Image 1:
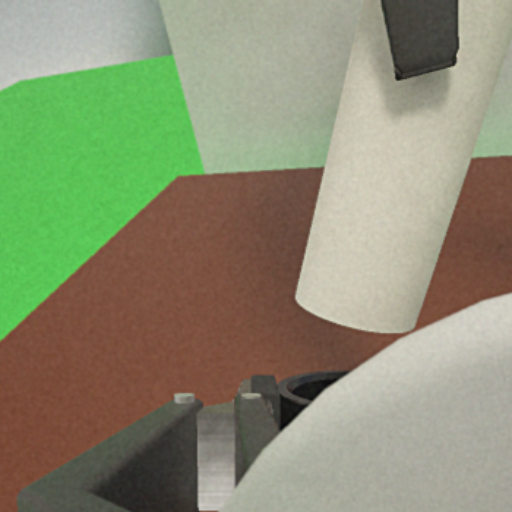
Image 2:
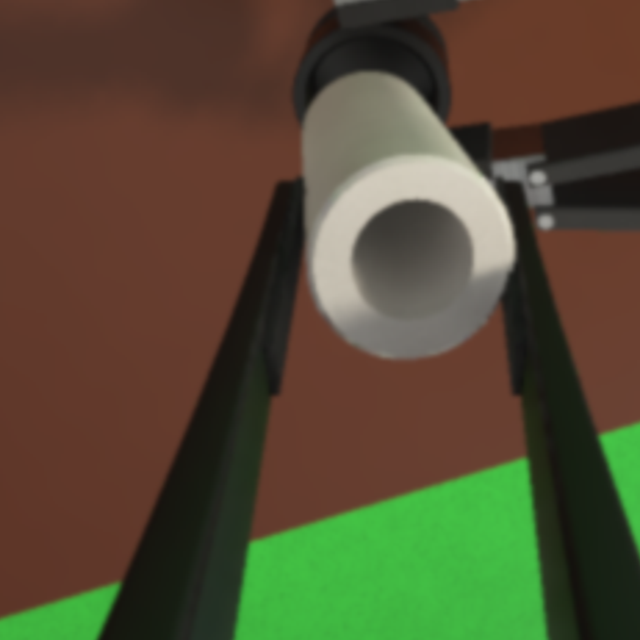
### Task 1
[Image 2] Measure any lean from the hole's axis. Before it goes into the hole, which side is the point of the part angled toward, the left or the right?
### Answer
It's angled toward the left.
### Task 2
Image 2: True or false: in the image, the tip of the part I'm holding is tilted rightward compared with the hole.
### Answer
False
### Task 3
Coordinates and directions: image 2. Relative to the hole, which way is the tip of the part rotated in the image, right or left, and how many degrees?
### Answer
Left, 7 degrees
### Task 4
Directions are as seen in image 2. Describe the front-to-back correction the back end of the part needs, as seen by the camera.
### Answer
Leaning away from the camera
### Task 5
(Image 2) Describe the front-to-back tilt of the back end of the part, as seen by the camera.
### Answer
Leaning toward the camera
